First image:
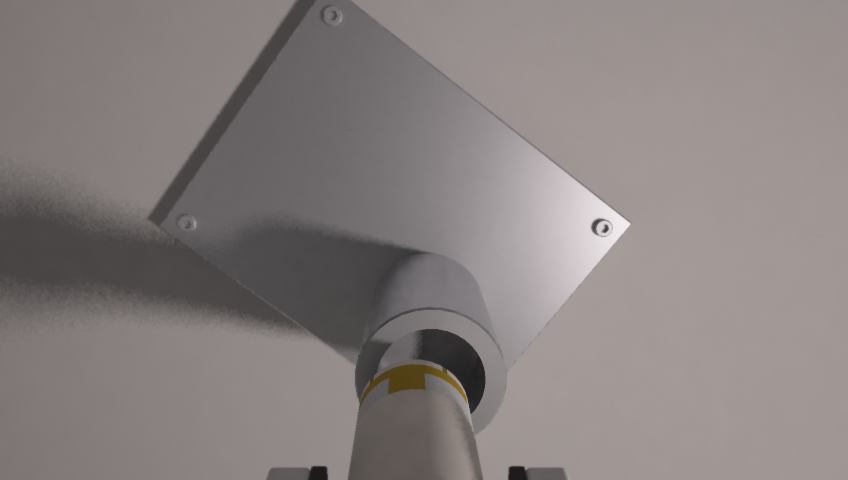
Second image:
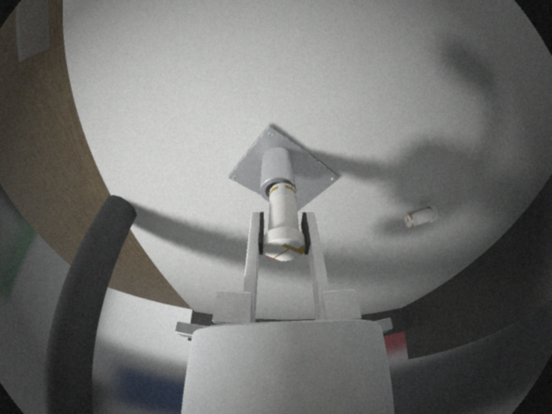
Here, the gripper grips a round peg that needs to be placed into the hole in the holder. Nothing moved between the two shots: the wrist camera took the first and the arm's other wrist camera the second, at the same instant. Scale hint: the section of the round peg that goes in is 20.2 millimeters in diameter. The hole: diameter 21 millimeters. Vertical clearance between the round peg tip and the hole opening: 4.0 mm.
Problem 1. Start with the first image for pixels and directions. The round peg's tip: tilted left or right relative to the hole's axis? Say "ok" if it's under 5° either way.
ok
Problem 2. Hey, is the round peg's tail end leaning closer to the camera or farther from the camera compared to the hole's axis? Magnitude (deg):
Farther, 1°
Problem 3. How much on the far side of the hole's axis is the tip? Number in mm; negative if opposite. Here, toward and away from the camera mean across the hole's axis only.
3
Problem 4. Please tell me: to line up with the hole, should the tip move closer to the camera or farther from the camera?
Closer
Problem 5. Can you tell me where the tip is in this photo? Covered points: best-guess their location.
x=413, y=406
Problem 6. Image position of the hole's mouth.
x=430, y=380
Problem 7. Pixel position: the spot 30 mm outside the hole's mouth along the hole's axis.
x=434, y=466
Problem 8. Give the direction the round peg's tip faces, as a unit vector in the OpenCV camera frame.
[-0.02, -0.22, 0.98]
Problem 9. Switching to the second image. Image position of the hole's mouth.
x=278, y=191
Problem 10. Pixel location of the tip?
x=282, y=191
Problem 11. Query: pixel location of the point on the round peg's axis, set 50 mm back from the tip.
x=283, y=246
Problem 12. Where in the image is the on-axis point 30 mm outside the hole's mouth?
x=279, y=220
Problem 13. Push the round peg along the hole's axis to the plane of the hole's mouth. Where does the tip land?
x=282, y=188
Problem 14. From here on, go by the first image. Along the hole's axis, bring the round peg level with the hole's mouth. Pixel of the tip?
x=413, y=397
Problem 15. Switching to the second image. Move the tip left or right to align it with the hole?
Left
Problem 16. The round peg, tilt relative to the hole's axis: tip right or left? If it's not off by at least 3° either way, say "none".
none
